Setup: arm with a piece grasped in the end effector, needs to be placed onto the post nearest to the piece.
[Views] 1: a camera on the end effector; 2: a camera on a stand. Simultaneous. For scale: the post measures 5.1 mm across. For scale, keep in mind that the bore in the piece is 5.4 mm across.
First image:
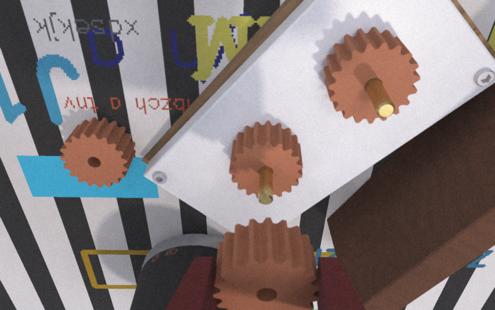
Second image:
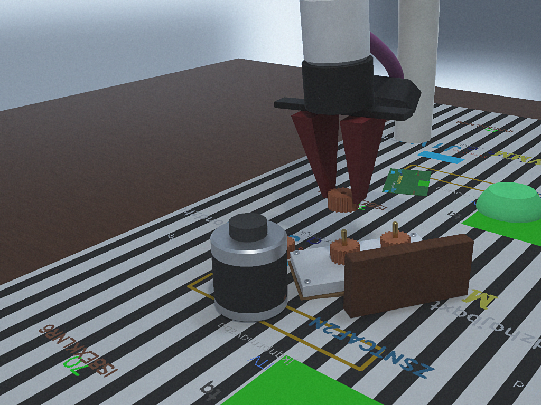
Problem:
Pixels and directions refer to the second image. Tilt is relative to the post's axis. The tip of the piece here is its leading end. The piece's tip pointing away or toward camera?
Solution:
toward
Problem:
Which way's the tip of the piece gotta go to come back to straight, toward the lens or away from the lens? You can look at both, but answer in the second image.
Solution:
Away
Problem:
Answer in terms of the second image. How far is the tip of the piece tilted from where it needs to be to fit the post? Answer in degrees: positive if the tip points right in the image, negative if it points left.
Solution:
-4°
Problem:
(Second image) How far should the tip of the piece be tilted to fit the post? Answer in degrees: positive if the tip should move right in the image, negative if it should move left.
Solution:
+4°
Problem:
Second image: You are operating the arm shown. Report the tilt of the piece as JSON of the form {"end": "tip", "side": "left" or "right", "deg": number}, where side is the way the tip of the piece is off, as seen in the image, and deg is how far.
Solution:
{"end": "tip", "side": "left", "deg": 4}
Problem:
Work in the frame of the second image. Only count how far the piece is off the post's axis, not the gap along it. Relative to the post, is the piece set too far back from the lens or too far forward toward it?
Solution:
Too far back from the lens, 1 mm.
